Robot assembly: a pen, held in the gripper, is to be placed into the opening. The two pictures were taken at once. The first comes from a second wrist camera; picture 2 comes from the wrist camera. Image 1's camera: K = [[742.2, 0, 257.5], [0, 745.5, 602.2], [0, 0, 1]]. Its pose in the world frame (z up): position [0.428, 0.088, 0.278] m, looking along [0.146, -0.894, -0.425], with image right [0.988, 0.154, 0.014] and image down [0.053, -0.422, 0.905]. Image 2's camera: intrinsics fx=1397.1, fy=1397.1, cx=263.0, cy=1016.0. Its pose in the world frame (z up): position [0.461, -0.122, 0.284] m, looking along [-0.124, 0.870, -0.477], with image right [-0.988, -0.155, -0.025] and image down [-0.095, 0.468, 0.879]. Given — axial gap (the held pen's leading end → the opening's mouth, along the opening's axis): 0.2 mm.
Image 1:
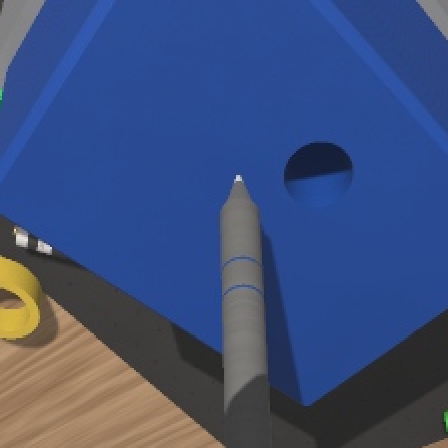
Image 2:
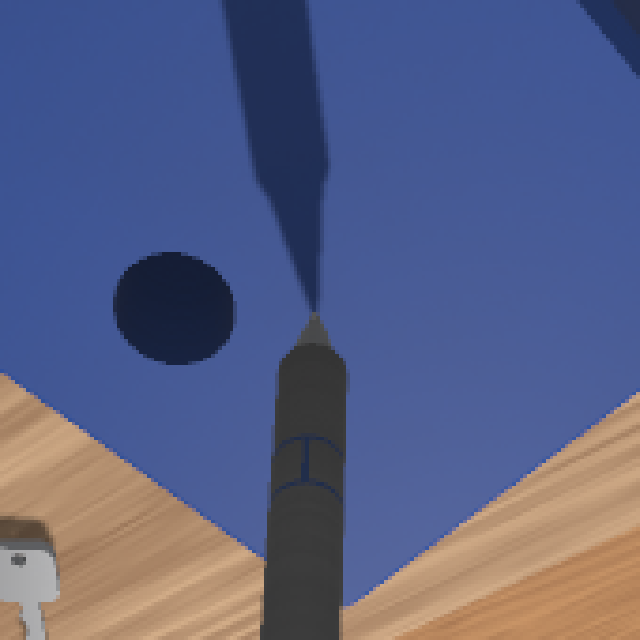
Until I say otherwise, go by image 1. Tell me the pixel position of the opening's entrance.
(318, 175)

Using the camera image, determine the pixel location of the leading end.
(238, 176)

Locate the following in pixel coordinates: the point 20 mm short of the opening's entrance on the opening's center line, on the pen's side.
(323, 241)

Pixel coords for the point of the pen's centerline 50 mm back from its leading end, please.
(245, 363)

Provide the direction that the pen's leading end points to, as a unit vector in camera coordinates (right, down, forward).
[-0.04, -0.92, 0.39]

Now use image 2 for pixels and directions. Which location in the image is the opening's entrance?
(174, 311)

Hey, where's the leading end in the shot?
(315, 315)

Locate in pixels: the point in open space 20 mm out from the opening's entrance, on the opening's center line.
(164, 422)

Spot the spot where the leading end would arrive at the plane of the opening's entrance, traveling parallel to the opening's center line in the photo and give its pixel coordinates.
(315, 314)

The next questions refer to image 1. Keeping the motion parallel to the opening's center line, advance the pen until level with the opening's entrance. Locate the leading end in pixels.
(238, 175)

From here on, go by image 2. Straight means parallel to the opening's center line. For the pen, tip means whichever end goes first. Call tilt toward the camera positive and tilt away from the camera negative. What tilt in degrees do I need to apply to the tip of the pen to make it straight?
+2°

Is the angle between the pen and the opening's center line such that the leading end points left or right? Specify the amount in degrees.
Right, 1 degree

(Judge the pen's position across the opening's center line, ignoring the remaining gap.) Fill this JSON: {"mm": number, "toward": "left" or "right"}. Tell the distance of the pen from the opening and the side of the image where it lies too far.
{"mm": 17.1, "toward": "right"}

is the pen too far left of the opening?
no

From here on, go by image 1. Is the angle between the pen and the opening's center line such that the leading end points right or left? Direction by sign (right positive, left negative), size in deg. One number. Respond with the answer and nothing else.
-1

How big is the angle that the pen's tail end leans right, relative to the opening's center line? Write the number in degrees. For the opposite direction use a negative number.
1
